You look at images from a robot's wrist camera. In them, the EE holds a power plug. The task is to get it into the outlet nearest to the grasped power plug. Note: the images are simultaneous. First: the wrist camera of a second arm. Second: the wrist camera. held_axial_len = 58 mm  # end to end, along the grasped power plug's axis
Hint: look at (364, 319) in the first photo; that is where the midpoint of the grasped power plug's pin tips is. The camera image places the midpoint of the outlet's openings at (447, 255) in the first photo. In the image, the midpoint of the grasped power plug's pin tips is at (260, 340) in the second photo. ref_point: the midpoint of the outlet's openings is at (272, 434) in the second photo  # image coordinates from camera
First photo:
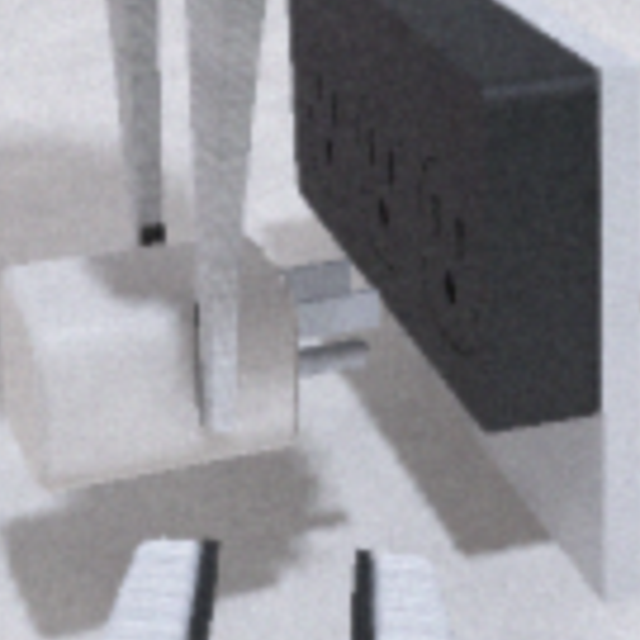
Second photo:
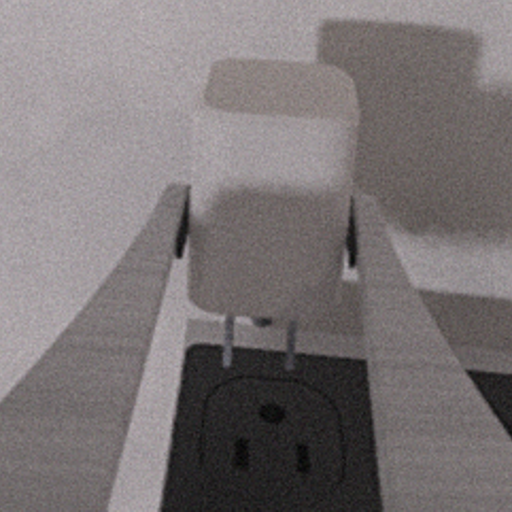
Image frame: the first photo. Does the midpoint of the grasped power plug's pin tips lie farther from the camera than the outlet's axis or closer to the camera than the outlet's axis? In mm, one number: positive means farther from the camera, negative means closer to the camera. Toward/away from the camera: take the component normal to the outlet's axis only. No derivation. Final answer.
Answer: -2.0

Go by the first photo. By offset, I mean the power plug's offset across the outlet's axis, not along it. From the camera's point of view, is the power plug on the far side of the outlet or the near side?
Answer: The near side

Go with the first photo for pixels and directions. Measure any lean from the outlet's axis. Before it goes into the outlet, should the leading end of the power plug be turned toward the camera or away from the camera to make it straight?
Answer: toward

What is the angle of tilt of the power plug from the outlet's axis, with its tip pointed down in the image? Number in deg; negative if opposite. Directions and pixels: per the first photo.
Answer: -1

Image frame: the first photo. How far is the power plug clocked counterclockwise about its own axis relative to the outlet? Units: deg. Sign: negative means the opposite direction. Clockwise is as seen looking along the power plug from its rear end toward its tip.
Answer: -2
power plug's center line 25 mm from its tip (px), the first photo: (220, 344)
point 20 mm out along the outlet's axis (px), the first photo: (335, 272)
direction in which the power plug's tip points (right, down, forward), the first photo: [0.92, -0.11, 0.37]
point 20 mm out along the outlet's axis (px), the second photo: (288, 352)
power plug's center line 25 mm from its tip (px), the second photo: (267, 236)
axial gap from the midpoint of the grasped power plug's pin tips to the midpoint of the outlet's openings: 16.6 mm
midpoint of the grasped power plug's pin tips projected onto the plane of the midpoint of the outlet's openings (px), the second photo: (248, 406)
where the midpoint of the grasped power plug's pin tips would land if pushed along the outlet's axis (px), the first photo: (458, 304)

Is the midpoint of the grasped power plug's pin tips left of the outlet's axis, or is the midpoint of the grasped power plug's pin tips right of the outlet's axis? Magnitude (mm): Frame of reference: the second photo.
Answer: 6.1 mm left
